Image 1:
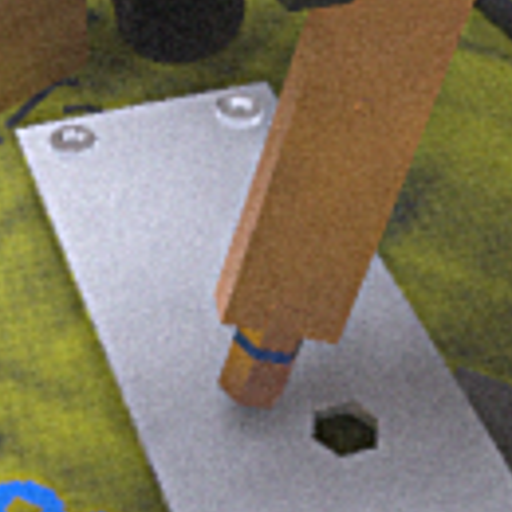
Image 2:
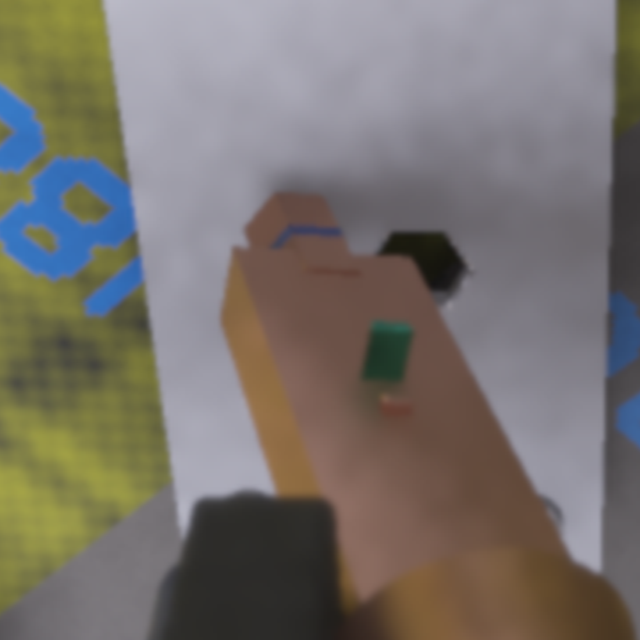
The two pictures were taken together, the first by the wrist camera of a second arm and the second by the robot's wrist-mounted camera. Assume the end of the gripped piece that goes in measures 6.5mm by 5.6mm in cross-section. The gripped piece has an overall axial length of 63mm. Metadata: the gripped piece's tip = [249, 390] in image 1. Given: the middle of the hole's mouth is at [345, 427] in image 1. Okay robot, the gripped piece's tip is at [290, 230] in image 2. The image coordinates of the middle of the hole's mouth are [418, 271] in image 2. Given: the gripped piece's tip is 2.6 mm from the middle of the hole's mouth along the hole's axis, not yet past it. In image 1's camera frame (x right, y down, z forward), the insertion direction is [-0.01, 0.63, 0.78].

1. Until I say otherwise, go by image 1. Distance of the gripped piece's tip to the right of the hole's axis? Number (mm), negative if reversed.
-9.4
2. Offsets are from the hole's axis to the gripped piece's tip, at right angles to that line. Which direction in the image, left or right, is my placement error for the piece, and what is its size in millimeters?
Left, 9.4 mm
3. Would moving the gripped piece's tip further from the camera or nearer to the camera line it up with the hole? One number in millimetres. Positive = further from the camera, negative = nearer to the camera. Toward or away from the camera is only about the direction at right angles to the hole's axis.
-1.1
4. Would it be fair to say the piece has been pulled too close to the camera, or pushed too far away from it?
pushed
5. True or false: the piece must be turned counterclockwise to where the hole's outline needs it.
True
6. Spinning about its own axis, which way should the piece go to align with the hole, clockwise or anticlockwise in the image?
It should go anticlockwise.
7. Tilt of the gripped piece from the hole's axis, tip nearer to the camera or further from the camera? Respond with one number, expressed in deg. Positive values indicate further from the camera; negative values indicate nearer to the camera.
-15
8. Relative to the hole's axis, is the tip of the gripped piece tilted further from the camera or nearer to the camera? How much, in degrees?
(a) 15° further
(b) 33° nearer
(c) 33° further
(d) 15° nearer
d
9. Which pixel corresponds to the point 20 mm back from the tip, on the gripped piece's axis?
[316, 209]
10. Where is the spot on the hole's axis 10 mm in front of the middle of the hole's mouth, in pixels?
[356, 355]
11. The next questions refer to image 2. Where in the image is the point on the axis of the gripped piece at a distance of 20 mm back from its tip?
[357, 385]
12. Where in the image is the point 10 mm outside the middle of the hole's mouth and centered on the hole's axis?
[408, 364]
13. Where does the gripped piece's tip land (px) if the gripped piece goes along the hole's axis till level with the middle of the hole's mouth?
[295, 207]
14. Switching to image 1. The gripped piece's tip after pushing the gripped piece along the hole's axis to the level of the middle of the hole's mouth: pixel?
[248, 408]
